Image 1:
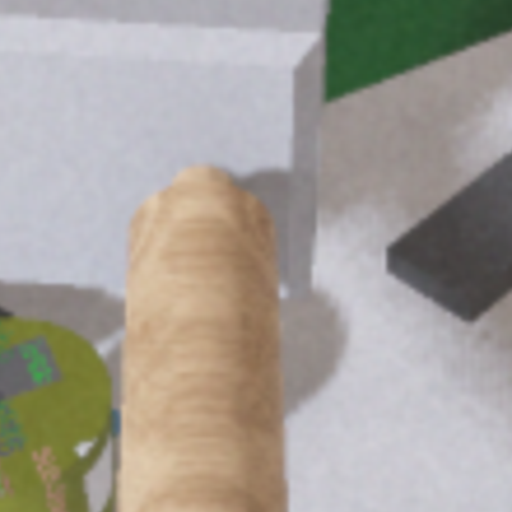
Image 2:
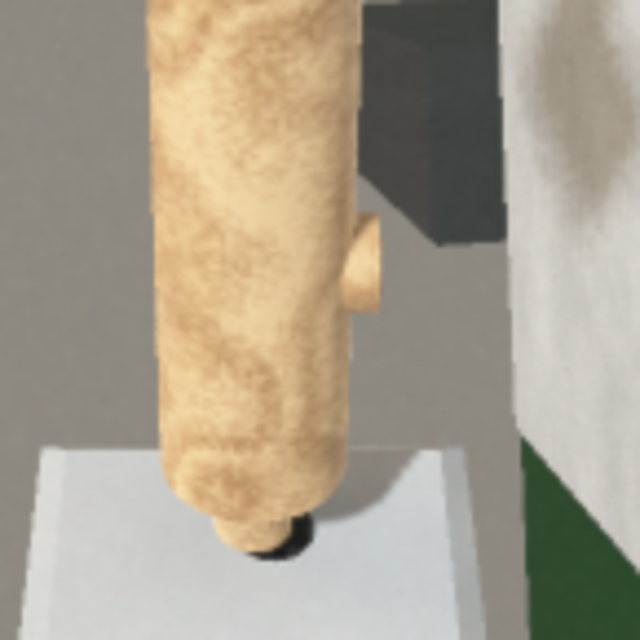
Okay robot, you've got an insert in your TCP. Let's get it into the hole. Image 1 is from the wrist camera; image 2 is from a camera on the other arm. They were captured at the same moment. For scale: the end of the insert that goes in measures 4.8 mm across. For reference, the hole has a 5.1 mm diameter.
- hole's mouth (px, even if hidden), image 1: (203, 195)
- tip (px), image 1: (202, 186)
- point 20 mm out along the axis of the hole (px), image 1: (175, 390)
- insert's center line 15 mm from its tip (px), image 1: (202, 329)
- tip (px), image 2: (253, 526)
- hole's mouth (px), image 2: (273, 529)
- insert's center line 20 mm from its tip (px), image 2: (254, 258)
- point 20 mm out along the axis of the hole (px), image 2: (276, 284)
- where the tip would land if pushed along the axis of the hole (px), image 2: (253, 529)
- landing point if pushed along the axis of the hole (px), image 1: (202, 183)
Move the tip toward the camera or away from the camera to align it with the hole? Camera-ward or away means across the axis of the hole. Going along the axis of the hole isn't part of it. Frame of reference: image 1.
away
